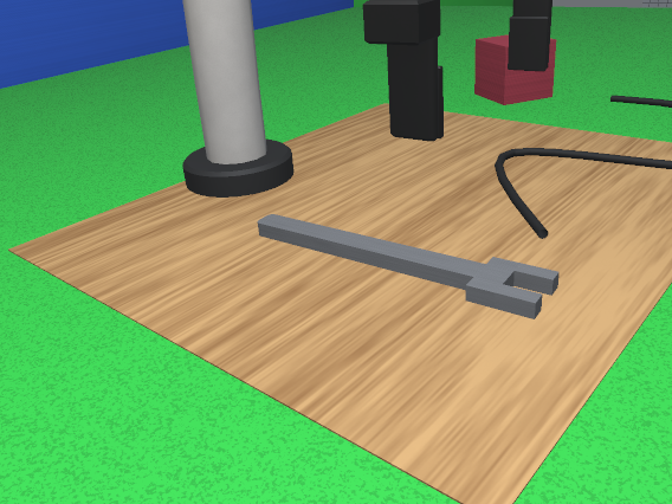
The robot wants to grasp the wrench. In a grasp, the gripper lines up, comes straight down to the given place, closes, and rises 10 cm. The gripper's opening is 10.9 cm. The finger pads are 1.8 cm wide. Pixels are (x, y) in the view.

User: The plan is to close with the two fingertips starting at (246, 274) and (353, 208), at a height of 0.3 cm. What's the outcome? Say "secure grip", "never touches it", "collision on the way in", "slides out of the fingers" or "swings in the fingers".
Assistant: secure grip
